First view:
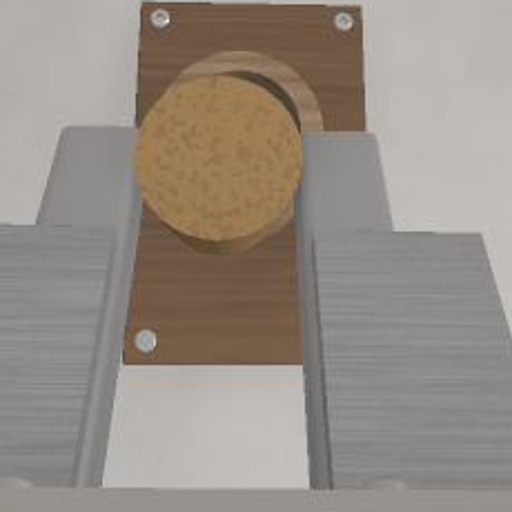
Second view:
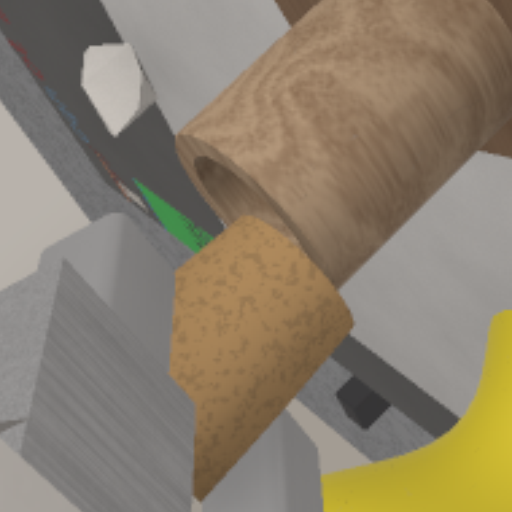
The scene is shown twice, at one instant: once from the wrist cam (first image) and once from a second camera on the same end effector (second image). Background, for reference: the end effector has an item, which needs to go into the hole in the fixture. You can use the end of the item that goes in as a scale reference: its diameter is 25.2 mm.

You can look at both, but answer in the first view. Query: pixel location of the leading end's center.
(221, 196)
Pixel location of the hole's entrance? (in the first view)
(238, 128)
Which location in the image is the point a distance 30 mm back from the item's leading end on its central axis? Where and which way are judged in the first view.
(218, 159)
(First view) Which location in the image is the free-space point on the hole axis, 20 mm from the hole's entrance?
(239, 98)
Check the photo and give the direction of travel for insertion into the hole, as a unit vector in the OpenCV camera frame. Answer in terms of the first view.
[-0.04, 0.30, 0.95]
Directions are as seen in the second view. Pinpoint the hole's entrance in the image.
(252, 218)
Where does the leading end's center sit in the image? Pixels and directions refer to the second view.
(295, 273)
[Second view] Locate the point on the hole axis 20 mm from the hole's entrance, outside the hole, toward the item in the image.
(160, 306)
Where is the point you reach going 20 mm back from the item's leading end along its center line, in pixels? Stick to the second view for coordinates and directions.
(197, 370)
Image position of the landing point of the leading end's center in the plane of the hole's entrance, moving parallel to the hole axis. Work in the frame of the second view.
(313, 255)
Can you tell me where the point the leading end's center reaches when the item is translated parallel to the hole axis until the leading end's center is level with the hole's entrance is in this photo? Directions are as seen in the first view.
(221, 200)
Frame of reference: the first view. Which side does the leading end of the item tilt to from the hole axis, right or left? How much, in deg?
0.0 degrees
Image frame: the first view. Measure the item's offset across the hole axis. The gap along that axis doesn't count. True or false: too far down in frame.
True
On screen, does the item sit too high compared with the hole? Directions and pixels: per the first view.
No
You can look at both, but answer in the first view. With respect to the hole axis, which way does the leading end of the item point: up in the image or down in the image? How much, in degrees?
0.0 degrees
